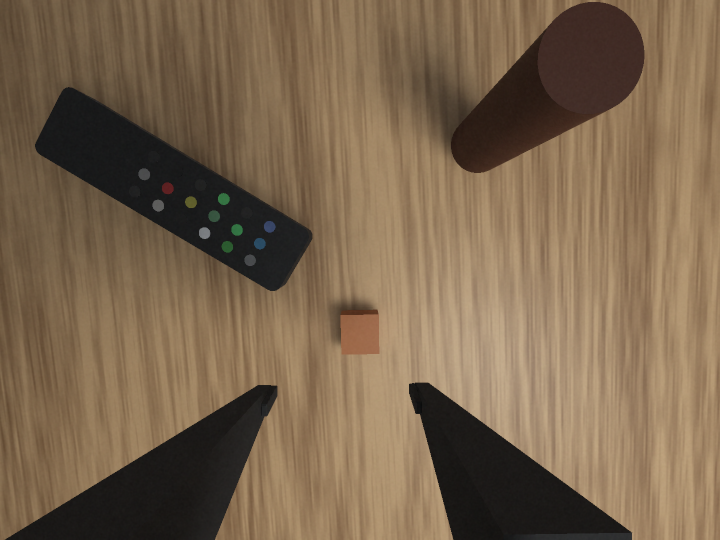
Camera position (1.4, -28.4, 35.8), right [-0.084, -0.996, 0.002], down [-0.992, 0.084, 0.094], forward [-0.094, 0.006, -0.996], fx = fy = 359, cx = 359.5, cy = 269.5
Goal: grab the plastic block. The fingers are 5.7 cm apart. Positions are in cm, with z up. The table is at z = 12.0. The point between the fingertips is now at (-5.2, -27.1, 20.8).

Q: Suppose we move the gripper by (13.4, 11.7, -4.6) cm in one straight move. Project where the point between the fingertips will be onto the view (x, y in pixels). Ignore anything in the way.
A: (104, 127)

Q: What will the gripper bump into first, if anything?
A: Nothing
